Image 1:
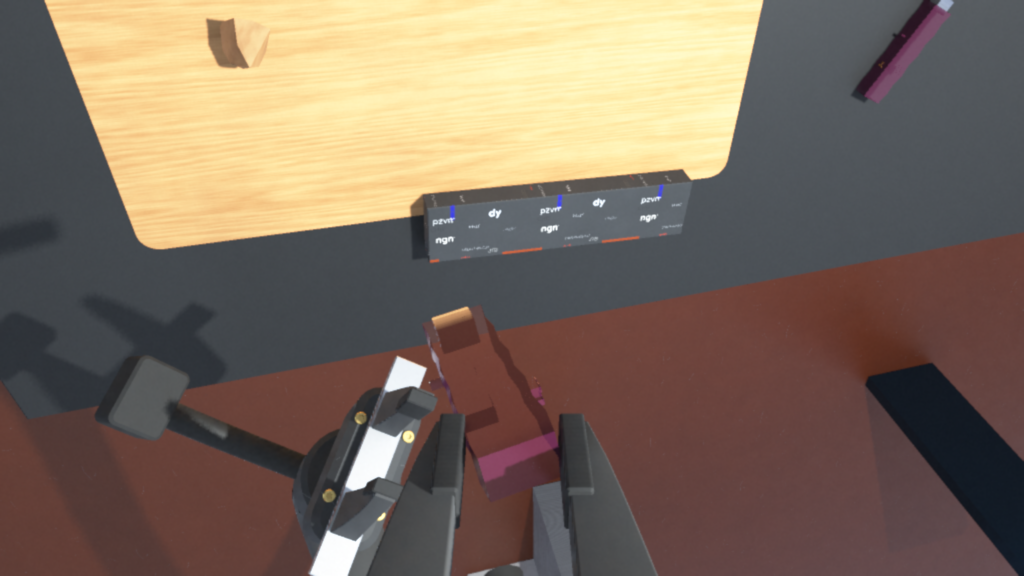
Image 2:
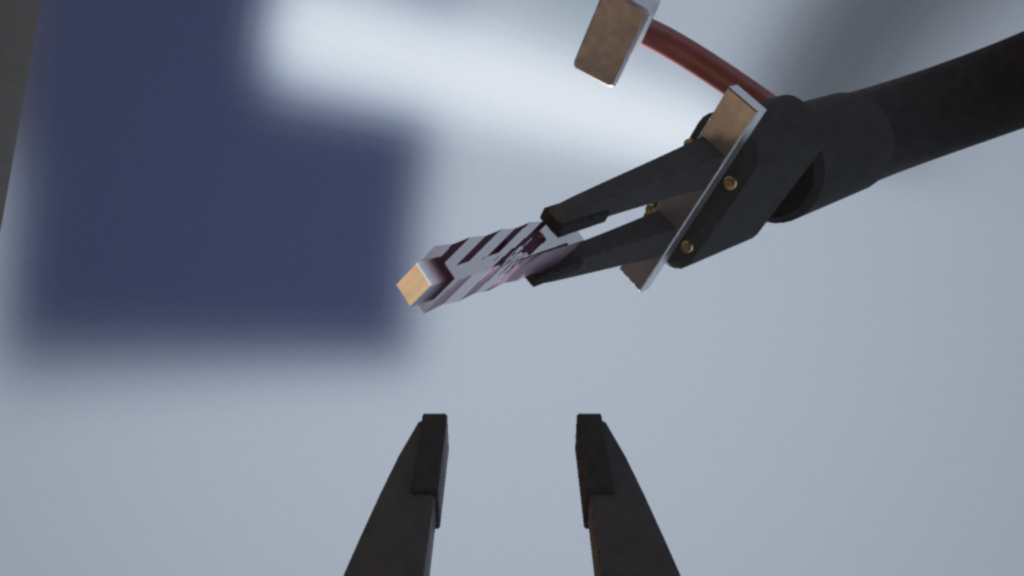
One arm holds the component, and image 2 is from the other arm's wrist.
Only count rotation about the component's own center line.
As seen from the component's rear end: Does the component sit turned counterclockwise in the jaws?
Yes
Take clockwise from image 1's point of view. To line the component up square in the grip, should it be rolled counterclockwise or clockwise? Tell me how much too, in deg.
Clockwise, 14°
